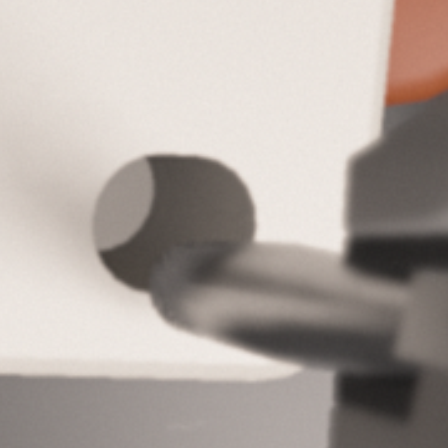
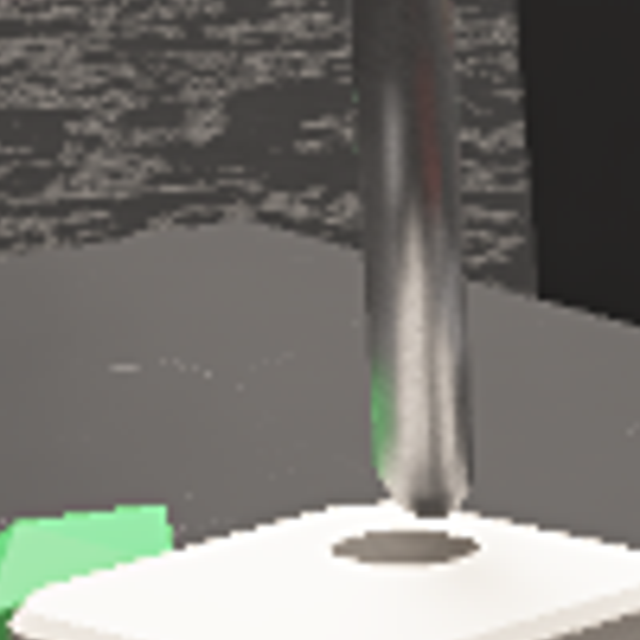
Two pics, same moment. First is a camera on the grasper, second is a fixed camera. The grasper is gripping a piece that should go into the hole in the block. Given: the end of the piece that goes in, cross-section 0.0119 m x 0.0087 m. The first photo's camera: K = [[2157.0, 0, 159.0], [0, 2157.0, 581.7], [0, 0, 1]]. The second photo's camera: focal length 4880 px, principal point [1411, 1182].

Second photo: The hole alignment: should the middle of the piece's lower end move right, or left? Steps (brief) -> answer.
Leading end at [427, 505], hole at [404, 547]
Gap along the axis ≈ 3.0 mm
Pushed straight in, it lands at [429, 532]
Its miss has a component of 26.6 px right
Scale that way ≈ 9.46 px/mm
Offset = 26.6 / 9.46 = 2.8 mm
Answer: Left
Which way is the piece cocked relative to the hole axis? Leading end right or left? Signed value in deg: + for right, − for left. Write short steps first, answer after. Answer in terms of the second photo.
Leading end at [427, 505]
50 mm back along its center line: [403, 63]
If it were straight, that would be at [383, 36]
The difference has a component of 16.8 px right
At about 9.87 px/mm, that's 16.8 / 9.87 = 1.7 mm
Its rear end leans asin(1.7 / 50) = 2° that way, so its leading end points left
Answer: -2
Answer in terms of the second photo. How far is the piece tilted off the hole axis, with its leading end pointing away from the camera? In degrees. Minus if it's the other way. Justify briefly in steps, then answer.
If it were straight, the piece would be seen about 76° from end-on
It's seen about 64° from end-on
Its rear end leans 76 - 64 = 12° closer to the camera, so its leading end points farther from the camera
Answer: 12
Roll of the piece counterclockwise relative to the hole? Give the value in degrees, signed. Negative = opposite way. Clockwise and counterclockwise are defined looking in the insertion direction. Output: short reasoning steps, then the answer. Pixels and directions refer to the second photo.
Across its leading end, its midline runs from [406, 511] to [447, 499]
Matched to the hole, that would run from [409, 513] to [445, 497]
So it's rolled about 9° clockwise
Answer: -9
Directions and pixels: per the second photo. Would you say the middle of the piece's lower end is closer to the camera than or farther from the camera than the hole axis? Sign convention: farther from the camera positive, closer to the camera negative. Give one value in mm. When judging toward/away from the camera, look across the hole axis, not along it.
5.7
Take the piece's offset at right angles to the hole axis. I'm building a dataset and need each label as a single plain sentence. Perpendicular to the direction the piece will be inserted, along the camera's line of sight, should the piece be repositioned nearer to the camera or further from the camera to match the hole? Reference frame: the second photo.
It should be repositioned nearer to the camera.
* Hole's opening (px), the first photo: [175, 225]
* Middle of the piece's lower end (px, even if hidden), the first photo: [204, 290]
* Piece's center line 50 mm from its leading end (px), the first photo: [301, 306]
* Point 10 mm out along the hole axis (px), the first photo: [207, 237]
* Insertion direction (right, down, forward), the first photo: [-0.29, -0.27, 0.92]
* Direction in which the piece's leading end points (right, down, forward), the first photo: [-0.12, -0.16, 0.98]
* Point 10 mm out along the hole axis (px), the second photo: [395, 456]
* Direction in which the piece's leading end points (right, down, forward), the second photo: [-0.06, 0.83, 0.56]
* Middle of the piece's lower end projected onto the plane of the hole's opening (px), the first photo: [194, 286]
